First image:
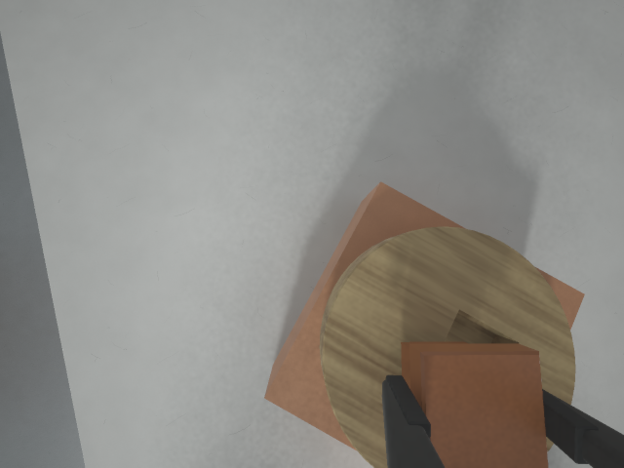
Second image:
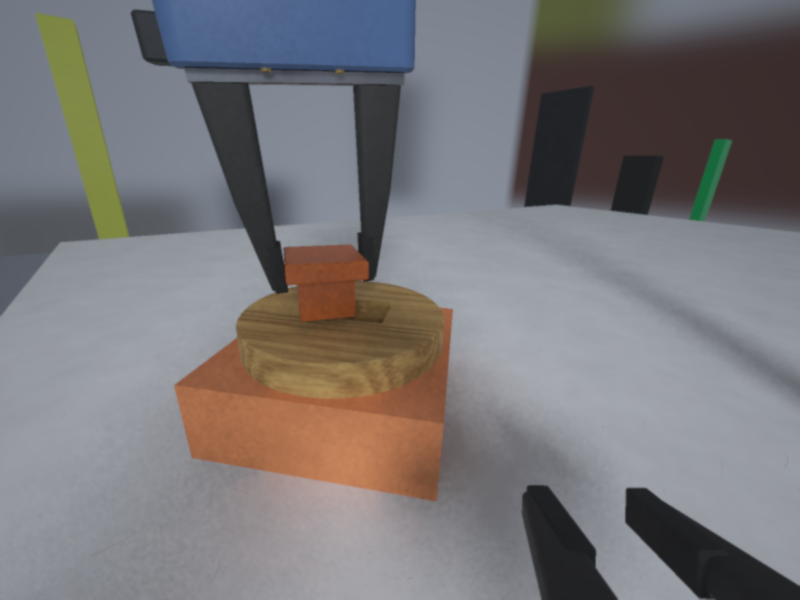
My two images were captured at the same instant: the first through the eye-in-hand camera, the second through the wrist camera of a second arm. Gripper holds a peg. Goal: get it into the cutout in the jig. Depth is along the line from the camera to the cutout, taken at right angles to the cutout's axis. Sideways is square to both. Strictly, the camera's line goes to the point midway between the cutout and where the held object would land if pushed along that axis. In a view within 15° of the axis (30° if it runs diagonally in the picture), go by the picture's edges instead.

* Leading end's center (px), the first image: [434, 376]
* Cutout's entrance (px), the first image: [475, 357]
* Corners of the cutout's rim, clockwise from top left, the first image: [459, 309], [519, 342], [491, 407], [430, 372]
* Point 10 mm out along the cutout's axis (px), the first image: [488, 364]
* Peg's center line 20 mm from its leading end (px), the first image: [457, 395]
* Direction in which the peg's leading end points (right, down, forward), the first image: [-0.05, 0.11, 0.99]
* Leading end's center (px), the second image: [325, 308]
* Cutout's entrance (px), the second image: [362, 309]
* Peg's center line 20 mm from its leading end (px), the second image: [324, 280]
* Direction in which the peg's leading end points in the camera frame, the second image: [-0.03, 0.93, 0.36]
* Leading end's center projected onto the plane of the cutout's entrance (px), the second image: [326, 317]
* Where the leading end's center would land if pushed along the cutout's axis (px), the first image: [428, 371]
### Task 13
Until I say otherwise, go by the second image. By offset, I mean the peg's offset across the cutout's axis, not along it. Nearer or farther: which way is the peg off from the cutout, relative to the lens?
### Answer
Nearer
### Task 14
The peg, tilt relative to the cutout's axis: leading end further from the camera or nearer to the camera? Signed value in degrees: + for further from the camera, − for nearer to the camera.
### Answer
0.1
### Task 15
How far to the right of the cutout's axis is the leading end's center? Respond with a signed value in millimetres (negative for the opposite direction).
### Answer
-25
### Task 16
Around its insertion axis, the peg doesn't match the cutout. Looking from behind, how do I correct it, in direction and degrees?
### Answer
Clockwise by 28.4°
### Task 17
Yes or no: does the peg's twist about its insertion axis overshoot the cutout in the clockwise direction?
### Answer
No
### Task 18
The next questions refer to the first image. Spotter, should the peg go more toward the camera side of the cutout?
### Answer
No
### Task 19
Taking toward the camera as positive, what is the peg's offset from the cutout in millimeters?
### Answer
19 mm
